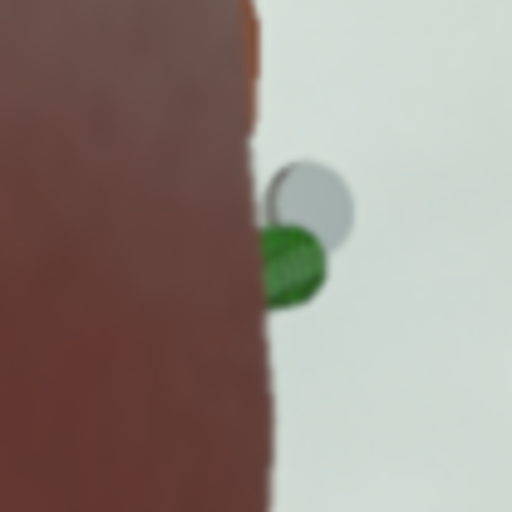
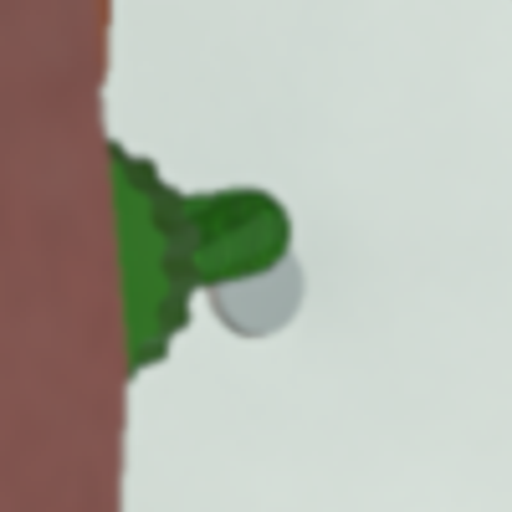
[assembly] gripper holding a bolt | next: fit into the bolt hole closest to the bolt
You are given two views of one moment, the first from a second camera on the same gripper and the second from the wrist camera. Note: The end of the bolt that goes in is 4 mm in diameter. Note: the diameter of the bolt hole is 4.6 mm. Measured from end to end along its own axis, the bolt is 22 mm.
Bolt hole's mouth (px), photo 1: x=308, y=210
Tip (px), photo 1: x=289, y=265
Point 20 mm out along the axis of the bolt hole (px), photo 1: x=121, y=266
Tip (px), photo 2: x=250, y=231
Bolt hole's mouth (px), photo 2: x=254, y=285
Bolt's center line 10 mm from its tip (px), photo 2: x=168, y=246
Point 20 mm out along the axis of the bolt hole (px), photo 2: x=81, y=289
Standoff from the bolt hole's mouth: 1.7 mm
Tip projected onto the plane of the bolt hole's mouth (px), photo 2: x=262, y=231
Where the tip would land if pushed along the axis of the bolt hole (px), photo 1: x=303, y=260

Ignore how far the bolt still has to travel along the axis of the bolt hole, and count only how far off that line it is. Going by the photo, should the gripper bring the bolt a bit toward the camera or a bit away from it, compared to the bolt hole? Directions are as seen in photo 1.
A bit toward the camera, 1.0 mm.

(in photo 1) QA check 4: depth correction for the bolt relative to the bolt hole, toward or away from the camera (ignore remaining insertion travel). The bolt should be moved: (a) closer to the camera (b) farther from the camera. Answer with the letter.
a

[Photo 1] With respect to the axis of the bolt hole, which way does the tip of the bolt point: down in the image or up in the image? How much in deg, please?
3.9 degrees down

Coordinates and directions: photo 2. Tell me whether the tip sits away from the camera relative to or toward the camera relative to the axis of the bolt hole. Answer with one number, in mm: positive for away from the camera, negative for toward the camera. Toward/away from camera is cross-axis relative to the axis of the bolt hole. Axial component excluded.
-0.4
